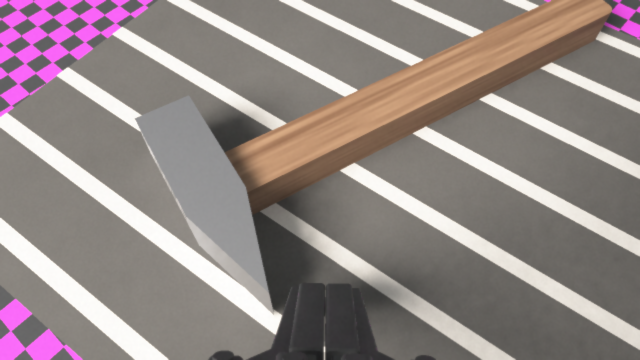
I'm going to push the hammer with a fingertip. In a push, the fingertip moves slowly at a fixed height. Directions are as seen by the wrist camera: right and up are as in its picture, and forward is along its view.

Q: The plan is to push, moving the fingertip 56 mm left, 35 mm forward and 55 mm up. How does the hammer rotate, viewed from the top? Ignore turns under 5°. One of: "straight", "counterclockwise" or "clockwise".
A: clockwise

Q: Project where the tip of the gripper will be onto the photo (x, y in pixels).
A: [176, 140]

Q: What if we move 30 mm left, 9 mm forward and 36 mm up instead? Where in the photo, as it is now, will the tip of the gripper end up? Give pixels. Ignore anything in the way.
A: [234, 191]

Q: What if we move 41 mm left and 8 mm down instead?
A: [194, 330]

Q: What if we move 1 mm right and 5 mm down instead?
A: [328, 321]

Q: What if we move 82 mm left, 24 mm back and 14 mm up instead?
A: [22, 274]

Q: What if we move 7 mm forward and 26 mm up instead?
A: [325, 222]

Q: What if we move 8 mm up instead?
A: [325, 280]

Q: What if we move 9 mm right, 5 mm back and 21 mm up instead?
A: [356, 242]
